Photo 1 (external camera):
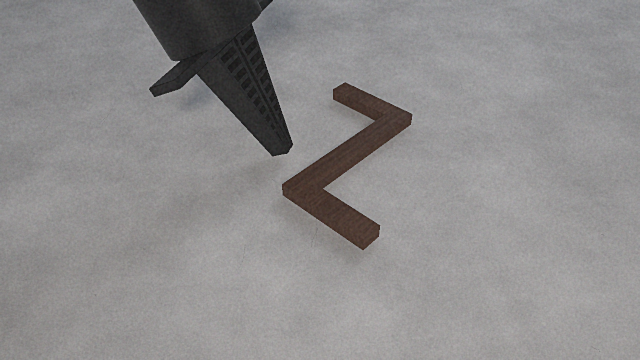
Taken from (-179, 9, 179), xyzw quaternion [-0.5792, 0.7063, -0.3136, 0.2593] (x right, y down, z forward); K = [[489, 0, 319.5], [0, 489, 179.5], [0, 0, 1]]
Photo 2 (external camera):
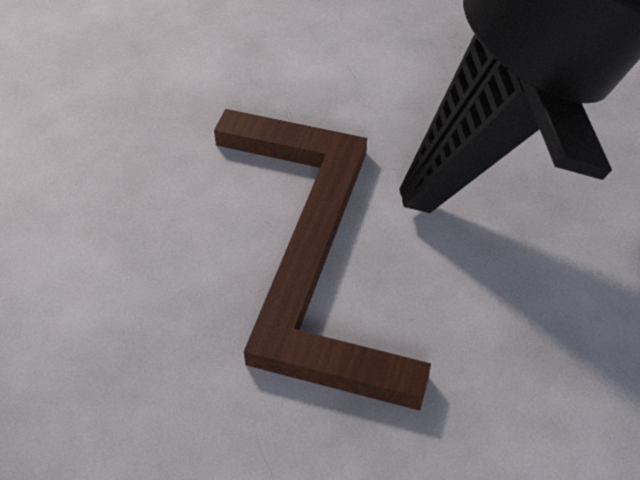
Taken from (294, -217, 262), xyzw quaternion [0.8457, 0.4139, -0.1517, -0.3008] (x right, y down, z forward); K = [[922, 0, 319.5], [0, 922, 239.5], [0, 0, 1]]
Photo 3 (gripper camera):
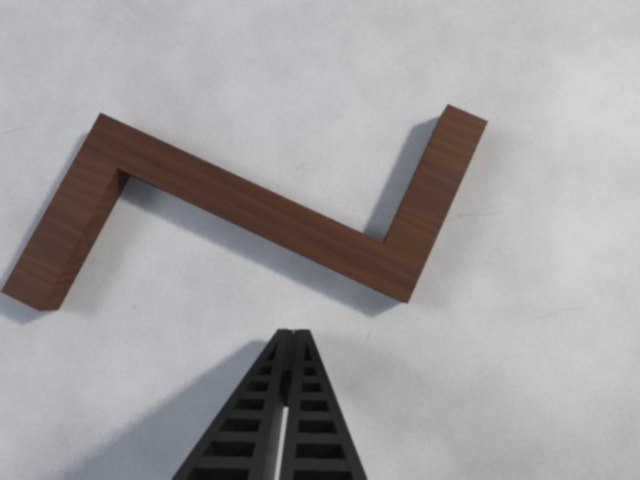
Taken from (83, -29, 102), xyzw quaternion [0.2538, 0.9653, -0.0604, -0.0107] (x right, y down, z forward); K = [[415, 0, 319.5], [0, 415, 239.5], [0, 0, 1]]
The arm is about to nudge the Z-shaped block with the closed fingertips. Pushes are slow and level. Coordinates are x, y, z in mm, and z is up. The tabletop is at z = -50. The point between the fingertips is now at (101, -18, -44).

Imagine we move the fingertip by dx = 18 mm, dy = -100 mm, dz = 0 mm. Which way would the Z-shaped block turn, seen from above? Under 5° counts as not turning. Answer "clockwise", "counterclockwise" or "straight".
clockwise

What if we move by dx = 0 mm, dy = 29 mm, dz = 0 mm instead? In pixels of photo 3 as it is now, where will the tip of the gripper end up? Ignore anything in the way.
(336, 423)

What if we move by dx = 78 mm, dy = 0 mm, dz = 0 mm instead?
(89, 463)

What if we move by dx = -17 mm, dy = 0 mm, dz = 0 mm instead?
(336, 322)

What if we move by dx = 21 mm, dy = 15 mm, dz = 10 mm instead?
(255, 427)

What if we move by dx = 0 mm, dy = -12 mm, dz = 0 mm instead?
(278, 316)
